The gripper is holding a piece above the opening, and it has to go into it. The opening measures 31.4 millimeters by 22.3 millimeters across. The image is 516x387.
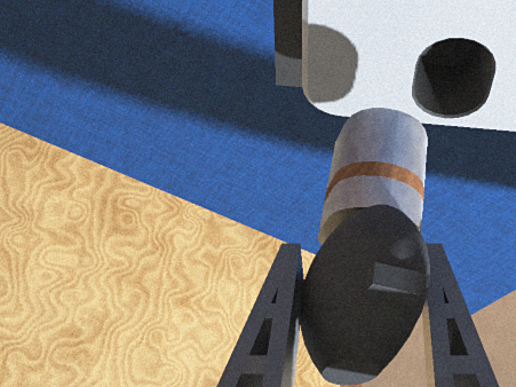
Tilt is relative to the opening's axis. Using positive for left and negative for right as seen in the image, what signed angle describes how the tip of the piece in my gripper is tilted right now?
-5°
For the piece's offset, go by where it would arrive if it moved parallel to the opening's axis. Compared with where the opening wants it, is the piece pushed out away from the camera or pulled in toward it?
Pulled in
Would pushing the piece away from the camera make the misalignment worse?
No
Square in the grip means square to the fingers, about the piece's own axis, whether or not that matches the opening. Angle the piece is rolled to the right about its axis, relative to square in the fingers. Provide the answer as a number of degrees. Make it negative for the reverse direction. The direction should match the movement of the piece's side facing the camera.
17
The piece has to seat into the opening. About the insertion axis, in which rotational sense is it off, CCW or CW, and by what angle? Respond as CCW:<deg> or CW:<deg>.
CW:13
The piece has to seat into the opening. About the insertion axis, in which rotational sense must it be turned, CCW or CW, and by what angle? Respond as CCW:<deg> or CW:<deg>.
CCW:13
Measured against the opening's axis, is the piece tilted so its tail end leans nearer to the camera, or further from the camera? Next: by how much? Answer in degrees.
further, 10°
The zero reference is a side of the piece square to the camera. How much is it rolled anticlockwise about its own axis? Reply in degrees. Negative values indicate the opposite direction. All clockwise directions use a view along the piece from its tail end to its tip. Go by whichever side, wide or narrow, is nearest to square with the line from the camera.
-13
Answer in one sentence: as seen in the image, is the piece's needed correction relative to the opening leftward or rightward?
Its needed correction is rightward.
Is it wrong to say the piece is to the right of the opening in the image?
Yes
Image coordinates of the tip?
(380, 138)
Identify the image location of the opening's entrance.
(453, 80)
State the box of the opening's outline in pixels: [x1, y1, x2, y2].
[414, 39, 493, 116]
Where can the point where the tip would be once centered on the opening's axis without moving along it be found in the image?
(458, 147)
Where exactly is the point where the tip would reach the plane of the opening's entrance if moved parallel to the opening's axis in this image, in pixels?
(383, 72)
